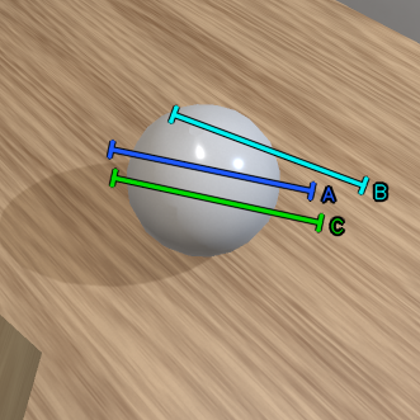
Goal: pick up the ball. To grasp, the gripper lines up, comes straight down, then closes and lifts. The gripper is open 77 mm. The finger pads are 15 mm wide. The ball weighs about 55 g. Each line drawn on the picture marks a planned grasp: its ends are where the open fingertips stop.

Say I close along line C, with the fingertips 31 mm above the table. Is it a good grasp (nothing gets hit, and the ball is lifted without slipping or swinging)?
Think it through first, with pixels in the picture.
Open fingertips: (113, 177) and (319, 222)
Way in: clear.
The fingers overlap it by 25 mm from their tips.
Width at the pads: 55 mm
Once gripped, the pads press on it about 15° from head-on.
Weight: about 55 g
Center of mass: (204, 180), 9 mm horizontally from the middle of where it's gripped
The pads can hold that.
Answer: Yes
